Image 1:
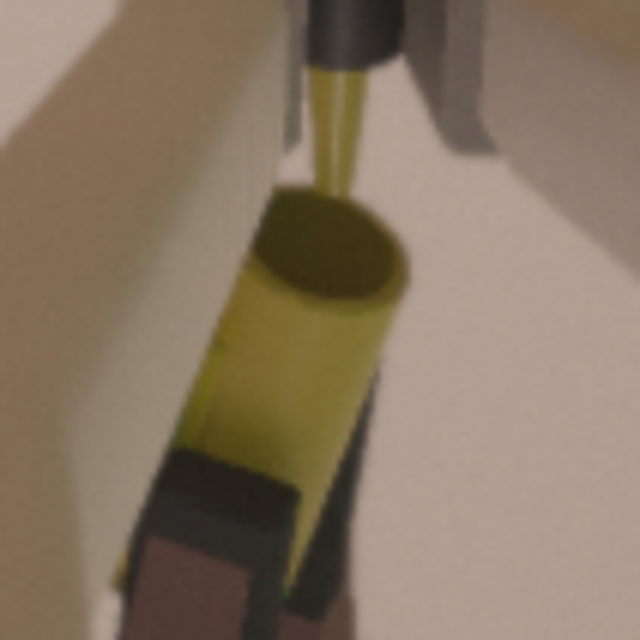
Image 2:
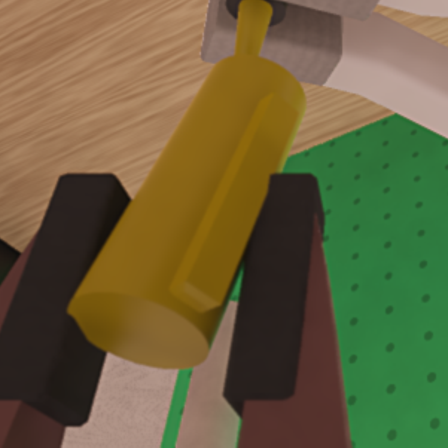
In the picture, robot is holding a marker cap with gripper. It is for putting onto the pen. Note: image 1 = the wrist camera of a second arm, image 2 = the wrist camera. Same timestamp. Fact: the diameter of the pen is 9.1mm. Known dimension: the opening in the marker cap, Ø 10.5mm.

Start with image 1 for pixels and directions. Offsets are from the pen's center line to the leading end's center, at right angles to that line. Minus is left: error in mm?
-0.7 mm
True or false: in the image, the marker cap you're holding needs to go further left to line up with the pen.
False
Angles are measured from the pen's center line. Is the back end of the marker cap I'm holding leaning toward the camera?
No.
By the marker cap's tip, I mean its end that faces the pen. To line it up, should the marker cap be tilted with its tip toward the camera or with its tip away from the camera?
Tilt it 11° with its tip away from the camera.
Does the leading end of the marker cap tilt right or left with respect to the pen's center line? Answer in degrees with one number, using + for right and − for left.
+14
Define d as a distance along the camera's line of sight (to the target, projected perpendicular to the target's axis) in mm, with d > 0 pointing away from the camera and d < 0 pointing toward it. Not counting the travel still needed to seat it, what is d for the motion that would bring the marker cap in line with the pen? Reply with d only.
2.3
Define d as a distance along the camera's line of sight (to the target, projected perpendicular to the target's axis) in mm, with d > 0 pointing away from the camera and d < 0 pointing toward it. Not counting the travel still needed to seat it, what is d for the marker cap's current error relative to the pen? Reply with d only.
-2.3
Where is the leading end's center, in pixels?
x=320, y=244
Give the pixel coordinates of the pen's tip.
x=333, y=186
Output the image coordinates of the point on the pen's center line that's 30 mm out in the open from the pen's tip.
x=318, y=558
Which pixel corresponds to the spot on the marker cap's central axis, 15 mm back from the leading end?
x=263, y=398
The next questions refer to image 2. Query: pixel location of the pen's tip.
x=242, y=72
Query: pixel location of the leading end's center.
x=257, y=93
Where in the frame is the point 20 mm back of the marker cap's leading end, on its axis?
x=195, y=218
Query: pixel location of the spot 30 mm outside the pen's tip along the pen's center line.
x=194, y=309
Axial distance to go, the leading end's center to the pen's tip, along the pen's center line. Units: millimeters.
3.1 mm
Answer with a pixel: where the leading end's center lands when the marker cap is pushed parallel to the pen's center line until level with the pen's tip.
x=261, y=72
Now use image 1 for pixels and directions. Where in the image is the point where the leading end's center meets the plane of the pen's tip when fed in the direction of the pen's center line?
x=322, y=202
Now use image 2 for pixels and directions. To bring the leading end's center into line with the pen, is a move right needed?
No
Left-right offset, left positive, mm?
-2.3 mm
